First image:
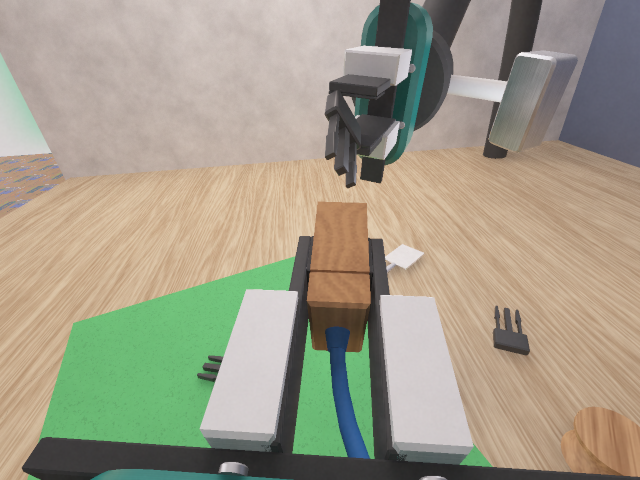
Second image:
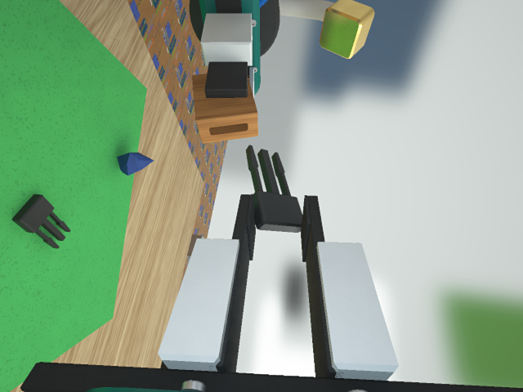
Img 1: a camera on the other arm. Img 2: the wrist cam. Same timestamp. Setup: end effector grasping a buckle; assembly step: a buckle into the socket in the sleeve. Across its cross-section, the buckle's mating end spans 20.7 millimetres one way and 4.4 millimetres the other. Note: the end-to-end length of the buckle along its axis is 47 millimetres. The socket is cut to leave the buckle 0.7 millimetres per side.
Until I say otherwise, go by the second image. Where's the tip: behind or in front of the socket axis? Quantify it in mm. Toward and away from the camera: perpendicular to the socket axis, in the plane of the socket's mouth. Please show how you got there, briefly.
The second image: tip at (262,151), socket at (228,129)
The first image: tip at (341,171), socket at (341,232)
Let g be the gap along the axis, d the offset away from the second image's camera, and s the offset to the right in the second image
s ≈ 15.7 mm
In the second image it looks 14.0 mm out along the axis: 0.68 g + 0.73 d - 0.05 s = 14.0
In the first image it looks -0.9 mm across the axis (right is positive): -1.0 d + 0.09 s = -0.9
Solving: g = 19.3 mm, d = 2.3 mm
Final answer: Behind, 2.3 mm
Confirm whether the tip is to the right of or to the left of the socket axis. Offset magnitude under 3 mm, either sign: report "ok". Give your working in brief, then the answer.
Tip at (262,151), socket at (228,129)
Gap along the axis ≈ 19.5 mm
Pushed straight in, it lands at (256,126)
Its miss has a component of 27.1 px to the right
Scale that way ≈ 1.73 px/mm
Offset = 27.1 / 1.73 = 15.7 mm
Final answer: Right
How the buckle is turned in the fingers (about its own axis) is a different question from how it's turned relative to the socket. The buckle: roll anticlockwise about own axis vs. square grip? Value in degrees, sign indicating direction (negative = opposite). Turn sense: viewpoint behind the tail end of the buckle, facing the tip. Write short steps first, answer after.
Across its tip, its midline runs from (247,147) to (276,155)
Square in the fingers, that would run from (245,154) to (278,148)
So it's rolled about 33° clockwise
Final answer: -33
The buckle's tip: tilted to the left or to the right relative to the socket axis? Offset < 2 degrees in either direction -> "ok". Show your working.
Tip at (262,151)
30 mm back along its center line: (274,197)
If it were straight, that would be at (273,197)
The difference has a component of 0.6 px to the right
At about 2.06 px/mm, that's 0.6 / 2.06 = 0.3 mm
Its tail end leans asin(0.3 / 30) = 1° that way, so its tip points to the left
Final answer: ok
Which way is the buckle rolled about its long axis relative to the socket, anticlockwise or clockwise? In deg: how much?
Clockwise, 31 degrees
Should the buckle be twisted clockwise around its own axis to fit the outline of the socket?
No
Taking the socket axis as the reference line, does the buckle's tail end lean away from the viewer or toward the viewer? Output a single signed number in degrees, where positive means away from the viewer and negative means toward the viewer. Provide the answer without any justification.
-1
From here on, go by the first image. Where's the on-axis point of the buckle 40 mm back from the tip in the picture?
(344,120)
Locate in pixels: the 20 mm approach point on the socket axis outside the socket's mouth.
(342,199)
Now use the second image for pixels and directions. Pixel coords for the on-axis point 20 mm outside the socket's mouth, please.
(233,155)
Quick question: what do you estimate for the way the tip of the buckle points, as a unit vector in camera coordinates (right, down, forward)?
[-0.20, -0.83, 0.52]
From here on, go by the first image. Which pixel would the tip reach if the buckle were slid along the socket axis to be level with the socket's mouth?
(339,203)
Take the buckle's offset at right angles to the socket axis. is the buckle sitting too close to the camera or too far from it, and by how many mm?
too close to the camera, 15.8 mm
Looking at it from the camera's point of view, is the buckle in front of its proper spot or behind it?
front
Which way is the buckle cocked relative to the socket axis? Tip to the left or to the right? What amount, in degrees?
Left, 1 degree
